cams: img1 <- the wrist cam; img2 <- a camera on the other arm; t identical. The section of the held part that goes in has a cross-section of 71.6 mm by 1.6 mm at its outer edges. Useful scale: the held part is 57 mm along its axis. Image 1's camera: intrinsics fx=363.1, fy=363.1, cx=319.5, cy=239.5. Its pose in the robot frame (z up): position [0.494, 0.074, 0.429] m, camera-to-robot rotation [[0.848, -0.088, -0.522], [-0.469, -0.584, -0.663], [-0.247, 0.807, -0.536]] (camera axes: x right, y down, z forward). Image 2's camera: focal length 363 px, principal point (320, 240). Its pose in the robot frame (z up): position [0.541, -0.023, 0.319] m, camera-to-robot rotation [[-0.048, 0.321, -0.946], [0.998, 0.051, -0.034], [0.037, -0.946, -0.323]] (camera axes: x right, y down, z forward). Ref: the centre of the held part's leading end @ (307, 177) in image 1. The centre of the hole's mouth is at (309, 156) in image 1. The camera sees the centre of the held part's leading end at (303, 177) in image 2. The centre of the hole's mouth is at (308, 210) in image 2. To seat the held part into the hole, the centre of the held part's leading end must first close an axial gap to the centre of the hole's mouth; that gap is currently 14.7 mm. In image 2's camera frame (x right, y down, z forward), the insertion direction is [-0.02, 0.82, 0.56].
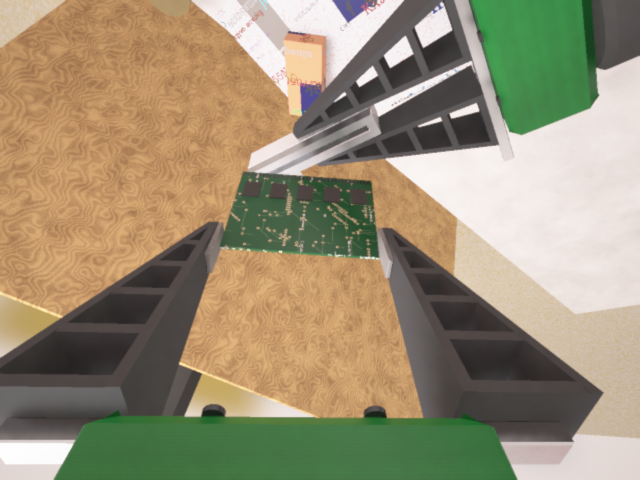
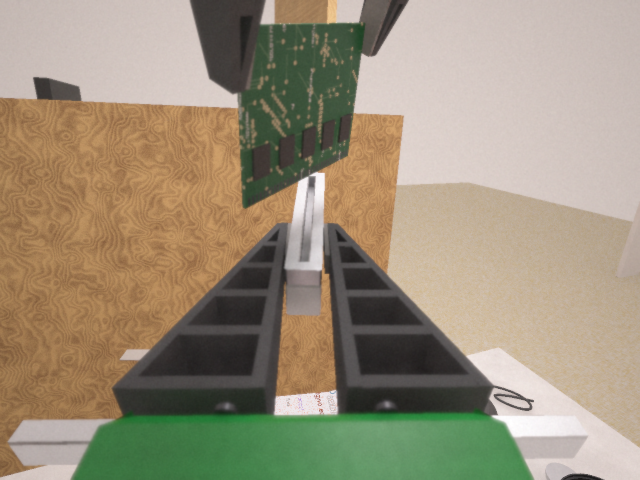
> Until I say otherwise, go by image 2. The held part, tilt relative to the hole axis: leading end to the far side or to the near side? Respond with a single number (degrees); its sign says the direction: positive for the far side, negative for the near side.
0

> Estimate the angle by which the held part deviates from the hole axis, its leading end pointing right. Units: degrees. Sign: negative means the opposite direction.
-3

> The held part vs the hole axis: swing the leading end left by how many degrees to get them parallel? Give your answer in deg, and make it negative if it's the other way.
-3

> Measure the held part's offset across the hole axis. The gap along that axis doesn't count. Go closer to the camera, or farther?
Closer.

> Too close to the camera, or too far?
Too far.

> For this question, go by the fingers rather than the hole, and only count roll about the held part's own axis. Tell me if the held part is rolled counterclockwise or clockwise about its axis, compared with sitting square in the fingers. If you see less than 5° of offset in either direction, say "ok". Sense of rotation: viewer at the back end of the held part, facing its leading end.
ok

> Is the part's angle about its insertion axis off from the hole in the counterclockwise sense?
No.

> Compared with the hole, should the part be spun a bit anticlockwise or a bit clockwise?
anticlockwise
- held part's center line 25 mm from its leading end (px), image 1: (304, 206)
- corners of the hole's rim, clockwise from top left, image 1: (257, 178), (366, 125), (369, 130), (260, 182)
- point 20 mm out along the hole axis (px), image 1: (308, 178)
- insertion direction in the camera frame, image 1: [0.01, -0.75, 0.66]
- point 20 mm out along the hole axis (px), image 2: (309, 169)
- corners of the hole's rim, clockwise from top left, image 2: (309, 176), (315, 176), (308, 261), (299, 260)
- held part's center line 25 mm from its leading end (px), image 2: (307, 119)
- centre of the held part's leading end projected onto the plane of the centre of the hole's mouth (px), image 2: (303, 207)
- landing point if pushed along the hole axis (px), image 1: (308, 160)

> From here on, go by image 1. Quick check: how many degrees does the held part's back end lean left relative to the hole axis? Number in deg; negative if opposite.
2

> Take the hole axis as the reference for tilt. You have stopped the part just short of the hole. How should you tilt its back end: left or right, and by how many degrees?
Right, 2°

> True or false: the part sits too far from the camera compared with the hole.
True

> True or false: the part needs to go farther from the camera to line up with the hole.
False
